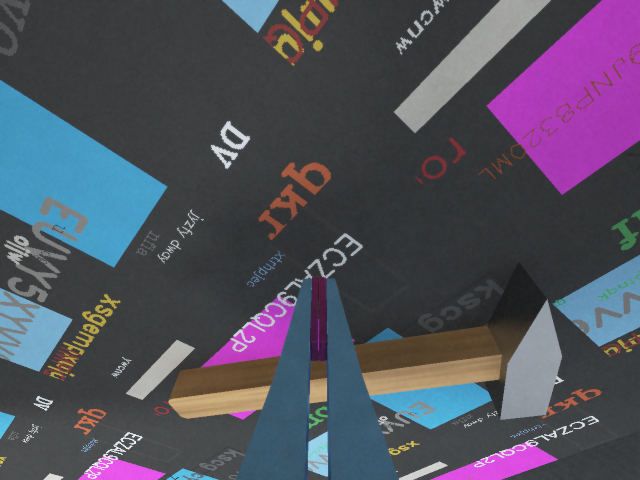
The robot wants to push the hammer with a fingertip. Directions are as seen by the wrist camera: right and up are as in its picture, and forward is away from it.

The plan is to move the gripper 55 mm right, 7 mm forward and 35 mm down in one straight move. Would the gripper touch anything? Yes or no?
No

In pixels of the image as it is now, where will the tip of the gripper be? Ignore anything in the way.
(462, 374)

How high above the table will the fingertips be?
24 mm

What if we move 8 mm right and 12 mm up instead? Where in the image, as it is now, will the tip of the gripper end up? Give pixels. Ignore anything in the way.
(341, 252)

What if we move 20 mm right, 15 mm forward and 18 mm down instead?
(369, 325)

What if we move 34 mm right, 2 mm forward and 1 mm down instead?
(409, 287)
